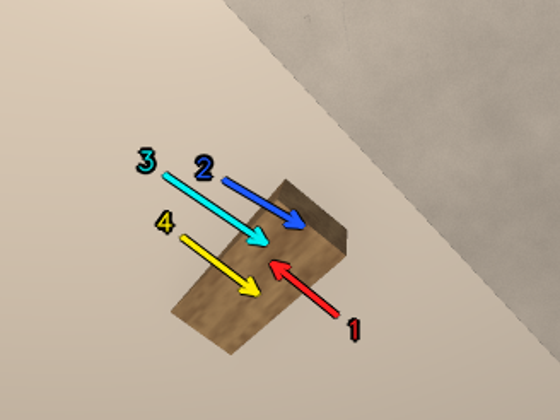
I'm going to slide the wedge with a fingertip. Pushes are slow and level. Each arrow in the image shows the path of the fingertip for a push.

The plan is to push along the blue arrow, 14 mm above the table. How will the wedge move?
It slides, and turns clockwise by about 35° (seen from above).
